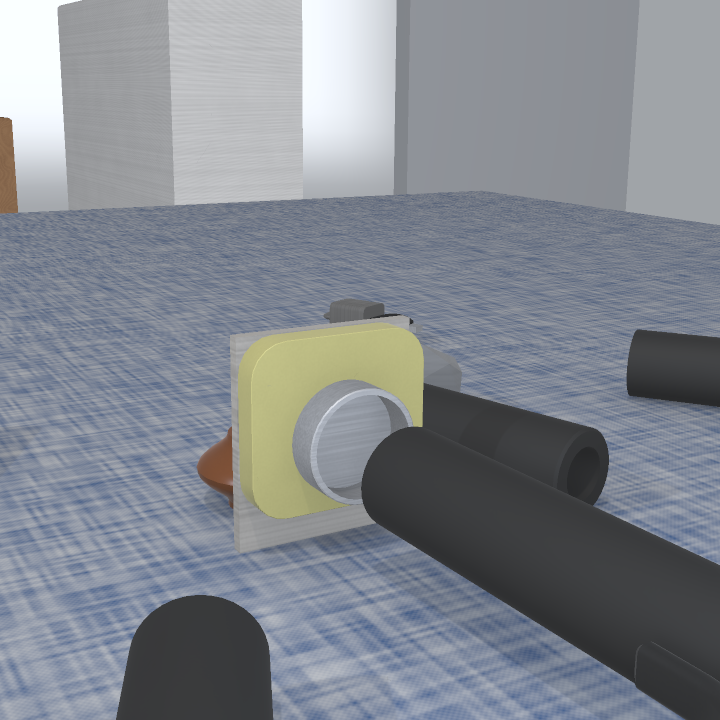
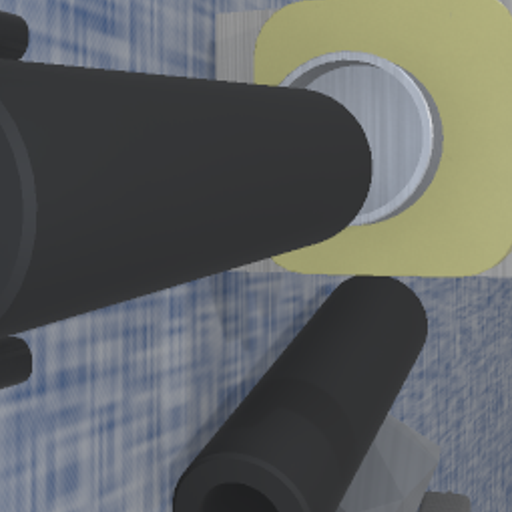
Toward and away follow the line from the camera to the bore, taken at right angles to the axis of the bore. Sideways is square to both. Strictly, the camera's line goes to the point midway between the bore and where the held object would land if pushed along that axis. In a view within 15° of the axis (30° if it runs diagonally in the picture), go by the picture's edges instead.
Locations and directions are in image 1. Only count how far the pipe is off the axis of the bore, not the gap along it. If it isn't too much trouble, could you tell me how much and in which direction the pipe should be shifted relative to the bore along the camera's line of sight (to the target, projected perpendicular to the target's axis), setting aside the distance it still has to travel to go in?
9.2 mm toward the camera
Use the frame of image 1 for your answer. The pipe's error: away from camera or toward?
Away from the camera.
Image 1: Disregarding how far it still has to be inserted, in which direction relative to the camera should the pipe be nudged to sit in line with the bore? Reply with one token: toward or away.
toward
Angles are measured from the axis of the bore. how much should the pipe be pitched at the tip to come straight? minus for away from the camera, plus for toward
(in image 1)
-3°
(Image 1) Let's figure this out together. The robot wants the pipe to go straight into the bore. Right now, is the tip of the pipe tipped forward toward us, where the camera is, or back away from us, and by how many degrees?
Forward toward us, 3 degrees.
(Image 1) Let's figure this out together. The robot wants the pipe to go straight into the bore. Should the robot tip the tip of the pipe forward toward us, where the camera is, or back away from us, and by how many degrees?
Back away from us, 3 degrees.
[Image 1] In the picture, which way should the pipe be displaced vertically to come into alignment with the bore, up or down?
Up
